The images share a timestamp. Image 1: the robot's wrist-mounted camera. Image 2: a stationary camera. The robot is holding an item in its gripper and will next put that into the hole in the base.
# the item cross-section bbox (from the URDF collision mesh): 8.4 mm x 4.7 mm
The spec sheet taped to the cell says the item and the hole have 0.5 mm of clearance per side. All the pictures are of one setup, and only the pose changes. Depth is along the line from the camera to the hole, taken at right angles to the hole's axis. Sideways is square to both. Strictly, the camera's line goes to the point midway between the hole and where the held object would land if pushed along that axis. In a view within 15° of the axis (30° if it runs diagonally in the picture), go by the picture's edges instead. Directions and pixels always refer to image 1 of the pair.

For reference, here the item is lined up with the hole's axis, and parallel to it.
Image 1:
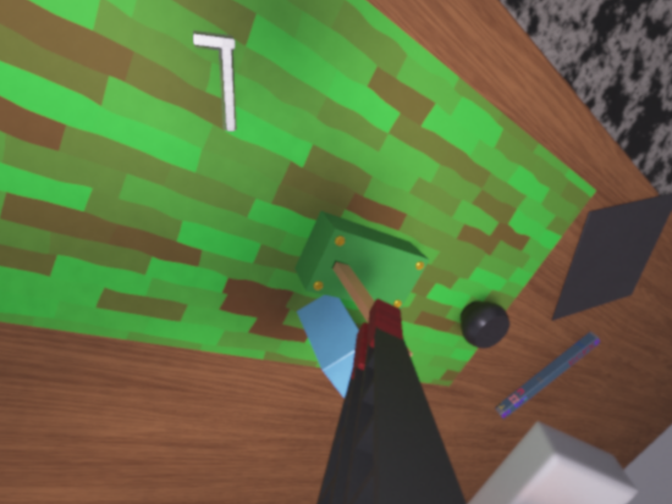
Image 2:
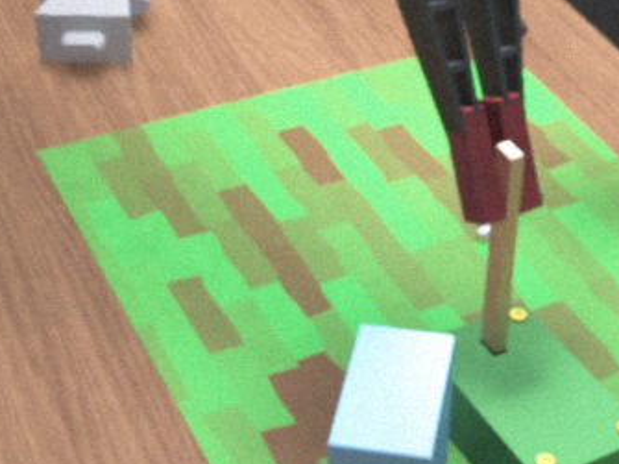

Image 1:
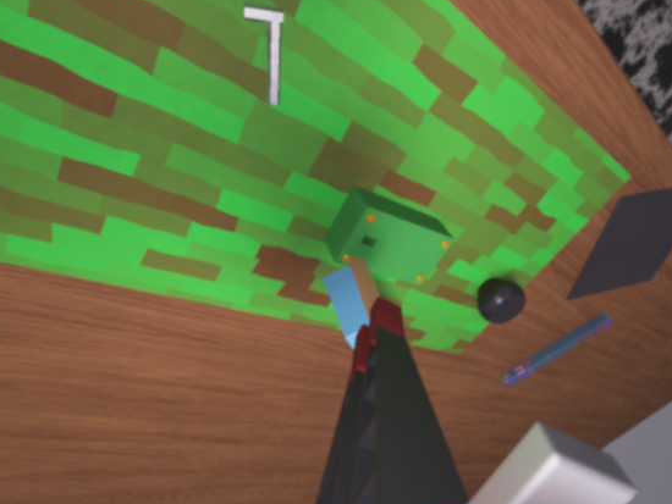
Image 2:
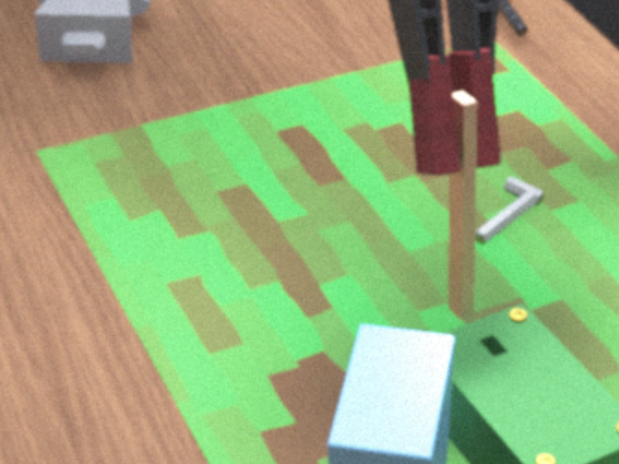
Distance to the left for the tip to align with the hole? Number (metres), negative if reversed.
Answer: -0.0115
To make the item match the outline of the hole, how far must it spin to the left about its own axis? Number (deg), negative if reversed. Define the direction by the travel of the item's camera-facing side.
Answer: 0
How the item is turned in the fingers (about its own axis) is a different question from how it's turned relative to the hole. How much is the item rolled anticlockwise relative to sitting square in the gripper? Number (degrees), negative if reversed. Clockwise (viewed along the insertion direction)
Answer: -1
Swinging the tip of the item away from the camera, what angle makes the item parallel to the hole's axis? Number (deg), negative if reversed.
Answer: -8
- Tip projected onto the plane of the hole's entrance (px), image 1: (351, 249)
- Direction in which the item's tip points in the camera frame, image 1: [-0.21, -0.57, 0.79]

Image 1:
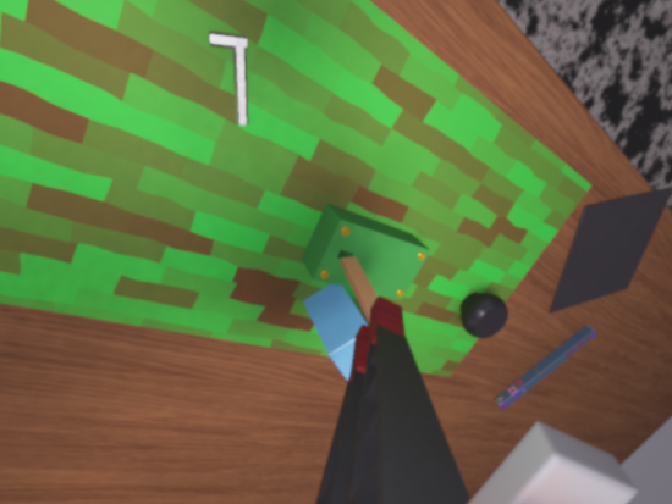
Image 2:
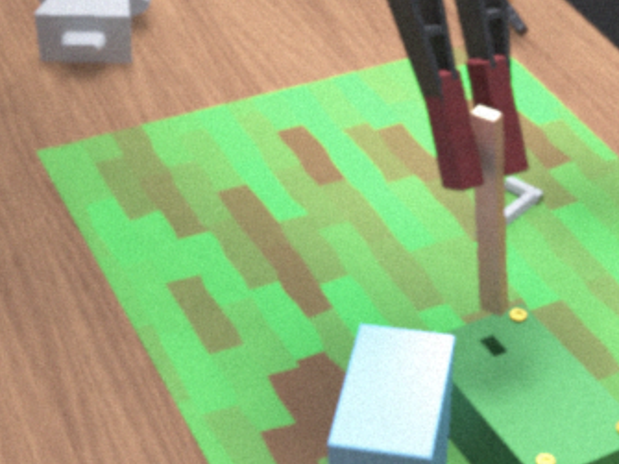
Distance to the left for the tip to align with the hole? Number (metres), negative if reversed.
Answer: -0.0004
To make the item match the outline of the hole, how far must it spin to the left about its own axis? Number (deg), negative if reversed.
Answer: -24
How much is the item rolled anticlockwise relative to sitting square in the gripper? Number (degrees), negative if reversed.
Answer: +24
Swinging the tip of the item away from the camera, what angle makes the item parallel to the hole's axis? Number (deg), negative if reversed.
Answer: +1
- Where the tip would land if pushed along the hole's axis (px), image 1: (341, 251)
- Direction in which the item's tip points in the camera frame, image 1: [-0.31, -0.58, 0.76]

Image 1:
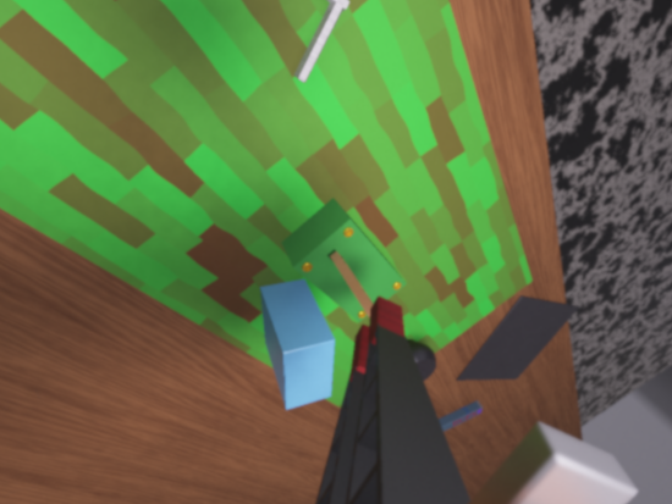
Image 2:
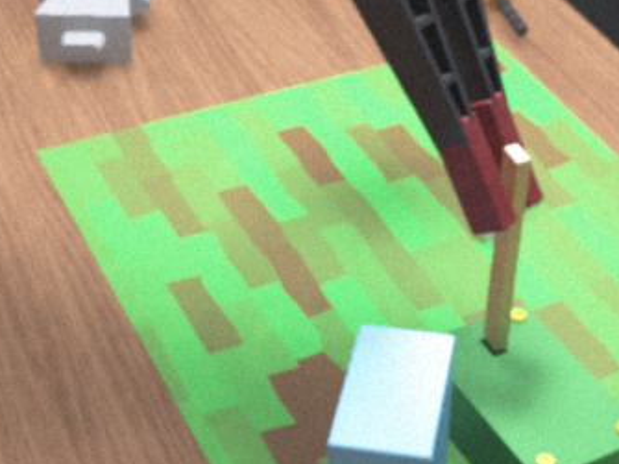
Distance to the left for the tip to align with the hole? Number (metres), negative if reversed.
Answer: +0.0005
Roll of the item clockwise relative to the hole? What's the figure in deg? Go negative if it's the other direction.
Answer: +4
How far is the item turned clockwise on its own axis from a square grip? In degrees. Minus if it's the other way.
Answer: +30
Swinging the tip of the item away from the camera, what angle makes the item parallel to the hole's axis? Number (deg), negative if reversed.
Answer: +2
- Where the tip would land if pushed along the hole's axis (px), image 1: (335, 256)
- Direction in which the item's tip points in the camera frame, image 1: [-0.42, -0.61, 0.68]
